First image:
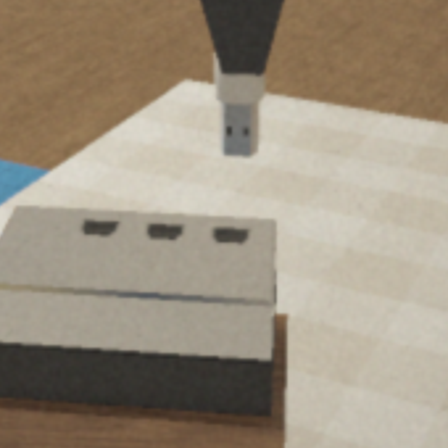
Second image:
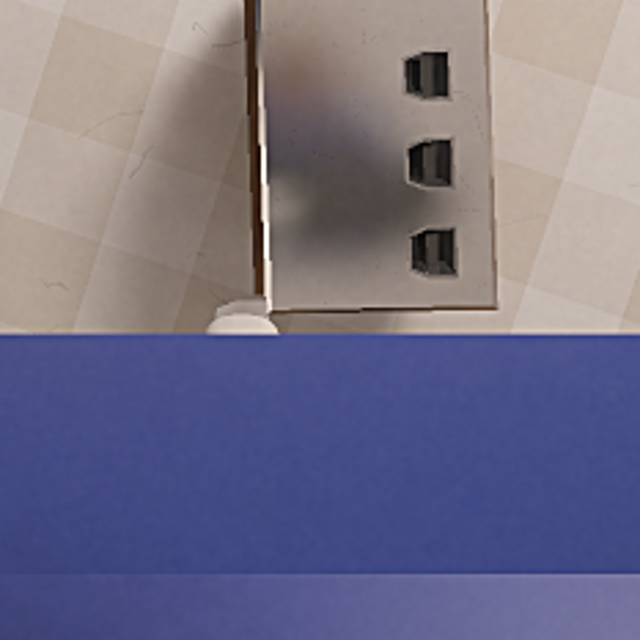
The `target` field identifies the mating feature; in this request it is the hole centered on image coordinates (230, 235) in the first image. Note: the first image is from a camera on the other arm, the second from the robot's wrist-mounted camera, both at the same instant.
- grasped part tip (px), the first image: (238, 151)
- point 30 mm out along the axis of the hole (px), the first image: (233, 122)
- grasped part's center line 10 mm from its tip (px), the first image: (239, 106)
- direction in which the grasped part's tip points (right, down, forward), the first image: [0.00, 0.97, 0.22]
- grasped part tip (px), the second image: (241, 327)
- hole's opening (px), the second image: (433, 252)
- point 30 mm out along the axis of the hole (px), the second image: (465, 292)
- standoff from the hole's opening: 36.3 mm
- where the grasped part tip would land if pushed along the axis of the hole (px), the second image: (253, 271)
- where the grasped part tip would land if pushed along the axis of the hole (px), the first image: (234, 304)
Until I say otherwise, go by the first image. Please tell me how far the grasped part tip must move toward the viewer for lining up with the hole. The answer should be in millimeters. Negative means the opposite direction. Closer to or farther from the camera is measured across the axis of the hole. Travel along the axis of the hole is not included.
-33.7
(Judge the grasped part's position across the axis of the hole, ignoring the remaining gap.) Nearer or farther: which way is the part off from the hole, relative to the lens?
Nearer
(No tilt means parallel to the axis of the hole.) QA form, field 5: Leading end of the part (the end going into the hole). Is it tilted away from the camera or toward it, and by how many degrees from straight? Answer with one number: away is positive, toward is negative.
-3.6°
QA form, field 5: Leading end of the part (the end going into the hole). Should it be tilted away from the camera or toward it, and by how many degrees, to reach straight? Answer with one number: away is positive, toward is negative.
3.6°
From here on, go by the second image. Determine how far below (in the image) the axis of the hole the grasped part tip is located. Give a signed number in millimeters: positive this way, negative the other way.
4.0
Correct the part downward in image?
No
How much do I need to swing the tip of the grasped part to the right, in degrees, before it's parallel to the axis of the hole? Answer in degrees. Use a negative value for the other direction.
3.6
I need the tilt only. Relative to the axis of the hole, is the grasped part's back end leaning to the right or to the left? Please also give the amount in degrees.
3.6° right
